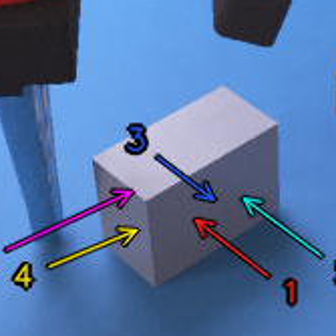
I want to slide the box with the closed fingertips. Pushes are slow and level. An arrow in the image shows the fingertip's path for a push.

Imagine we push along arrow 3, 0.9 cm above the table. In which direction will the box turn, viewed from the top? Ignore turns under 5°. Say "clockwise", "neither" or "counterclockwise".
clockwise
